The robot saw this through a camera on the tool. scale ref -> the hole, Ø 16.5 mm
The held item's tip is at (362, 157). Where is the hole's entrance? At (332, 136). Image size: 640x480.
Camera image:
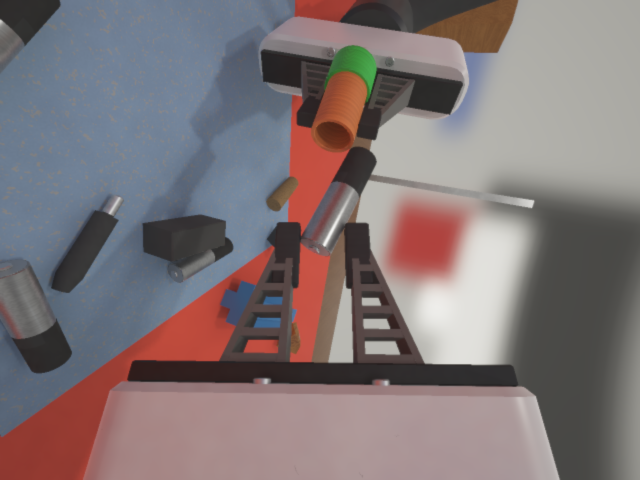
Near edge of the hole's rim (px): (334, 123)
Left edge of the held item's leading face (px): (348, 151)
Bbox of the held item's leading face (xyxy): [348, 145, 377, 168]
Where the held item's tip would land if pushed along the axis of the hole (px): (363, 153)
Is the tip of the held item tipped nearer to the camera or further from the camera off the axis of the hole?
Nearer
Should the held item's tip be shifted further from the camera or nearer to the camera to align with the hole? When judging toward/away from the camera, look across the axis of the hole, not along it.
Nearer
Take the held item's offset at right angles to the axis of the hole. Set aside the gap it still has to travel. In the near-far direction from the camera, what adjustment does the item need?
Move it nearer the camera.
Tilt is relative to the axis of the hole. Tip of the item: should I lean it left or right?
Left.
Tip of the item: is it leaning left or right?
Right.
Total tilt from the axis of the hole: 11°
